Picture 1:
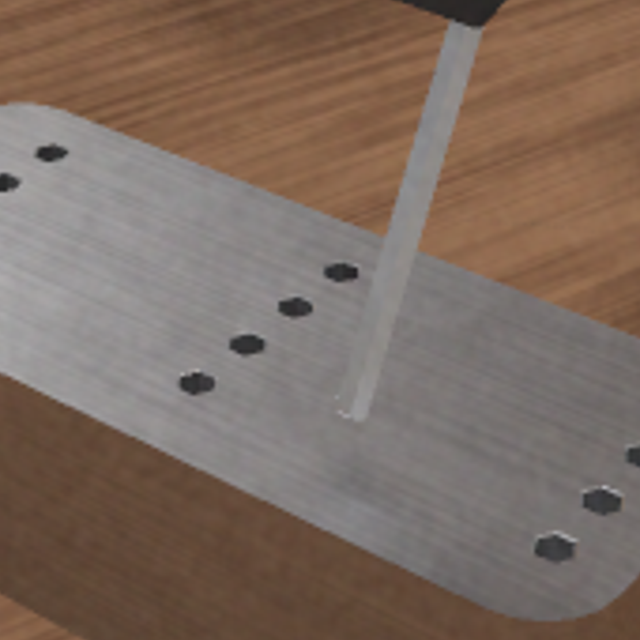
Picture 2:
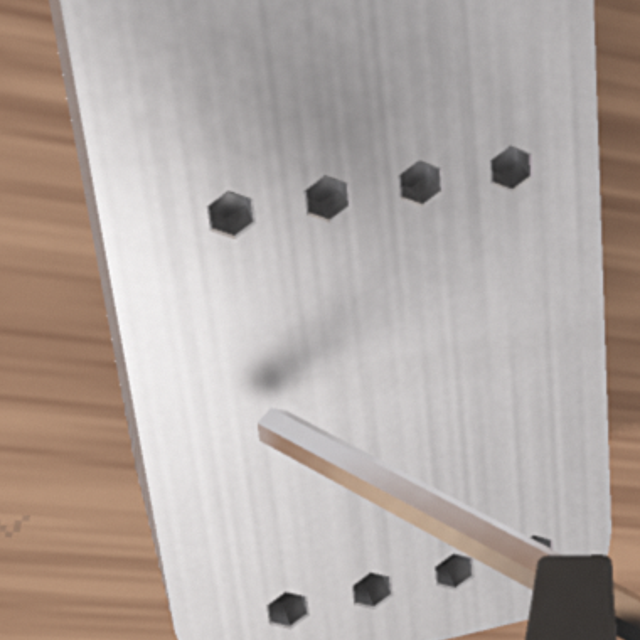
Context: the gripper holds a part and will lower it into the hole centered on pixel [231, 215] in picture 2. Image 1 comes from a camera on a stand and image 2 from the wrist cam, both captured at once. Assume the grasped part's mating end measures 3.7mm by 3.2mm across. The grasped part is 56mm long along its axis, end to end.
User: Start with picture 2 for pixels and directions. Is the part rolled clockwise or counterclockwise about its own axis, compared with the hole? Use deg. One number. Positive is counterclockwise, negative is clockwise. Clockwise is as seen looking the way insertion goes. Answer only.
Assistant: -2
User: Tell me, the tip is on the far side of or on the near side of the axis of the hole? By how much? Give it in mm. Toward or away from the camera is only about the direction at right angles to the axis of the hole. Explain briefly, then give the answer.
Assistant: Picture 2: tip at [270, 424], hole at [231, 215]
Picture 1: tip at [350, 414], hole at [196, 381]
Let g be the gap along the axis, d the offset away from picture 2's camera, and s the offset to the right in picture 2
s ≈ -3.8 mm
In picture 2 it looks 18.7 mm out along the axis: 0.4 g + 0.91 d + 0.03 s = 18.7
In picture 1 it looks -3.5 mm out along the axis: 0.8 g - 0.27 d + 0.53 s = -3.5
Solving: g = 4.5 mm, d = 18.7 mm
Final answer: far side, 18.7 mm
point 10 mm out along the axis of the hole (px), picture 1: [194, 302]
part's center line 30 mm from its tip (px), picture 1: [438, 119]
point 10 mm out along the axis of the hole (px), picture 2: [251, 260]
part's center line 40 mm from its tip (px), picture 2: [590, 595]
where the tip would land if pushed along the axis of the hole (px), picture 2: [262, 402]
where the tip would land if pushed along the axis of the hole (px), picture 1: [349, 449]
